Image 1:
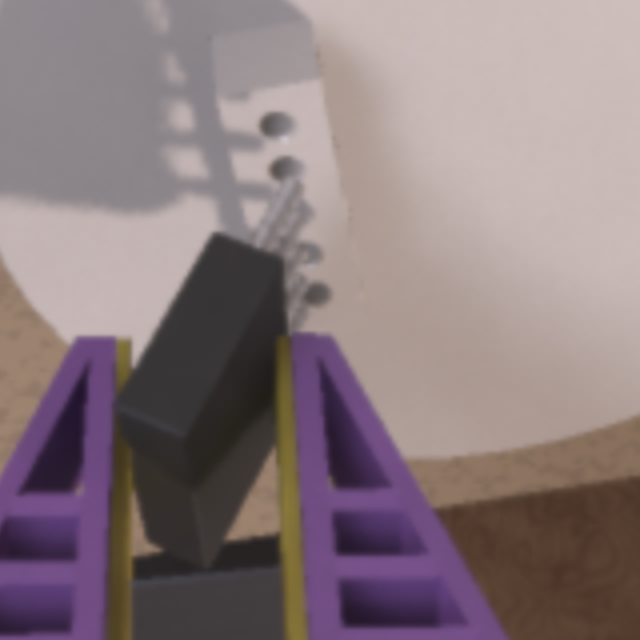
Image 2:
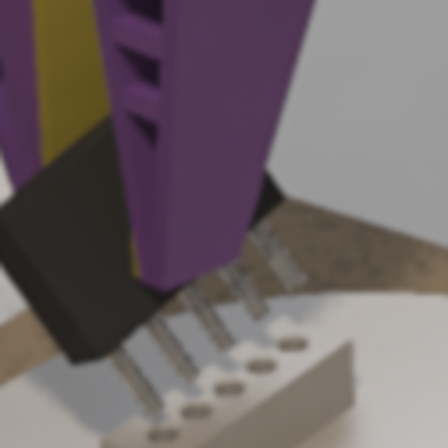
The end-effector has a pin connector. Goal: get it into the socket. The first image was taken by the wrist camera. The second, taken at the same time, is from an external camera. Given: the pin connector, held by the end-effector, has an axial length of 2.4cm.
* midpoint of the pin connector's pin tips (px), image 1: [298, 248]
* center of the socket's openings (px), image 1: [295, 214]
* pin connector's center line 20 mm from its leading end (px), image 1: [189, 446]
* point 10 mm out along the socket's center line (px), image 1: [305, 298]
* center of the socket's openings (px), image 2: [229, 387]
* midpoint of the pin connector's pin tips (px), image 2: [227, 346]
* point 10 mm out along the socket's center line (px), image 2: [224, 298]
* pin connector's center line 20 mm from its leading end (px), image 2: [109, 180]
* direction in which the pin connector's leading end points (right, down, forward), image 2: [0.53, 0.80, 0.30]
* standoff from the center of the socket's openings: 4.4 mm
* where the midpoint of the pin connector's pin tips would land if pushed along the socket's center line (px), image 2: [230, 386]
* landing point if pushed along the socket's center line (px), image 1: [294, 212]

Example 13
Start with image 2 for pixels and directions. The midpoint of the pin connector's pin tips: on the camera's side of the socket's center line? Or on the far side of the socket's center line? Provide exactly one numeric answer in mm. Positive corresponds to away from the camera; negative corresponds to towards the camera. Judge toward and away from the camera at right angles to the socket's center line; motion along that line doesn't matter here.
0.3

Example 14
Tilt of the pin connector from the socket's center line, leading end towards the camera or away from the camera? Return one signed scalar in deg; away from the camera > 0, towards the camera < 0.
-14.2

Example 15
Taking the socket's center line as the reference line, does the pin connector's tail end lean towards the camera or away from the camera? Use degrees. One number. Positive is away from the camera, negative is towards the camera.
14.2

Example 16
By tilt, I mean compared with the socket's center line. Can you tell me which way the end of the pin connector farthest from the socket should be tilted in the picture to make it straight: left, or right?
Right

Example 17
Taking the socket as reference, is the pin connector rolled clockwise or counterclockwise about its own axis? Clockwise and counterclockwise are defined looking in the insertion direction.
clockwise
